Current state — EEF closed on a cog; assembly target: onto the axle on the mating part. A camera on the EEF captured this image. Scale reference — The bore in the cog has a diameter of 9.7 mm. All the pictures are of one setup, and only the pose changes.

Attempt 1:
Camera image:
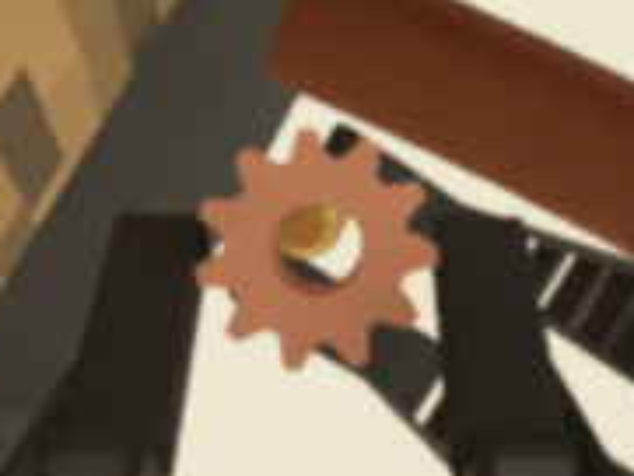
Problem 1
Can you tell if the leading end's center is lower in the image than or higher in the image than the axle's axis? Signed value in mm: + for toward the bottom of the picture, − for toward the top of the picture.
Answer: +1.3

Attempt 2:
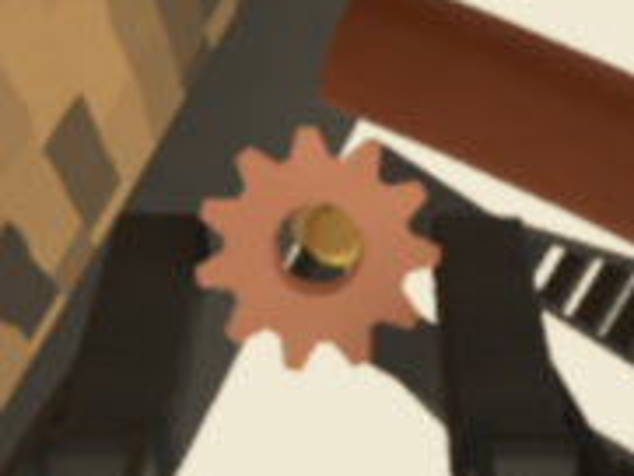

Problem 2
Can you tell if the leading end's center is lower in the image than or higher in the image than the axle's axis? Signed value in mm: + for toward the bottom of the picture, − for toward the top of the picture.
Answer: +0.1
